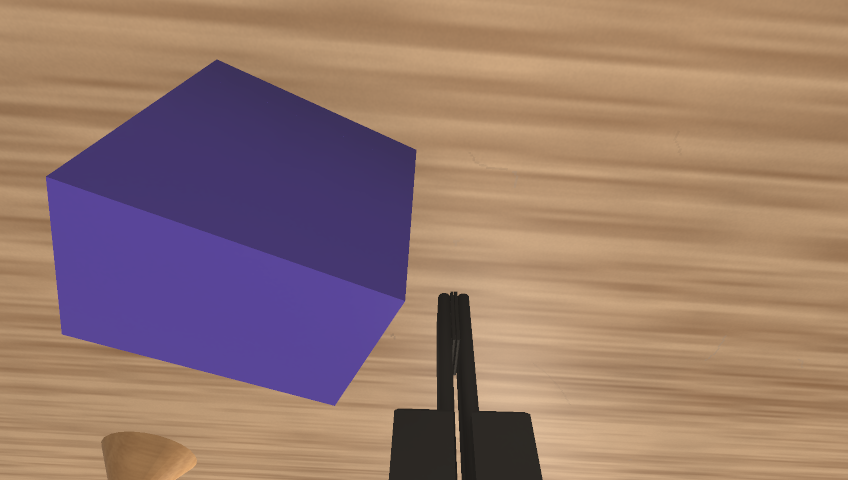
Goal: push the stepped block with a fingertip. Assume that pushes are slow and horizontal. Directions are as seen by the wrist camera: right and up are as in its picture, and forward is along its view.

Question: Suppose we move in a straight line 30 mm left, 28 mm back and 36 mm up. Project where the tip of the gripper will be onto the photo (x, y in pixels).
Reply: (350, 196)

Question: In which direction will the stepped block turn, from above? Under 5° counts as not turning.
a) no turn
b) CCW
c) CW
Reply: b
